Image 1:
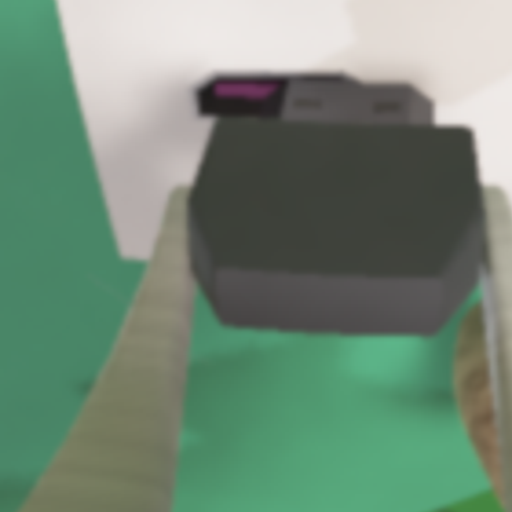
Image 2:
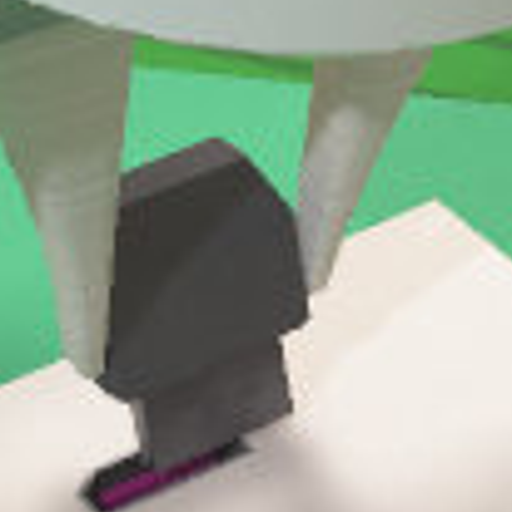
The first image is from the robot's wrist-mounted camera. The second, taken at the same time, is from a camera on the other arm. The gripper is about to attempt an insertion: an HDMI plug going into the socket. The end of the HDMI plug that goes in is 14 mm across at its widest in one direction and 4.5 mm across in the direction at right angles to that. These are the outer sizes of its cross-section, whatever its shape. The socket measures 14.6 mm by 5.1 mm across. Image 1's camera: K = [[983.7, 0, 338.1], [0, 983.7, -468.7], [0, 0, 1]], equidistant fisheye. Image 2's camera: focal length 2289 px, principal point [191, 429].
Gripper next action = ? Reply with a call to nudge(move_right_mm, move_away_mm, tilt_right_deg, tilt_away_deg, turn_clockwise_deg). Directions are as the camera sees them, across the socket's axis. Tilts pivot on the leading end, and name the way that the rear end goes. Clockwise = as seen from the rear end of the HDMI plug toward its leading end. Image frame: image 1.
nudge(-5.7, 0.6, 3, 12, -2)
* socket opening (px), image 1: [281, 97]
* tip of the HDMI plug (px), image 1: [349, 102]
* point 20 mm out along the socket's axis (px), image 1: [260, 279]
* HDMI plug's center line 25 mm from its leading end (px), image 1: [329, 295]
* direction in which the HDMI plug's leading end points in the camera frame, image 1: [0.06, 0.04, 1.00]
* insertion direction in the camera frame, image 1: [0.03, -0.17, 0.98]
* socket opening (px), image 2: [159, 466]
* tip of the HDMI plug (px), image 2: [213, 434]
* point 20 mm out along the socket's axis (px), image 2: [148, 289]
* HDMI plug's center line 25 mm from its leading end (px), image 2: [164, 184]
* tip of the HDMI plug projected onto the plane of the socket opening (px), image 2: [214, 440]
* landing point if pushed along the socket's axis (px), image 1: [349, 96]
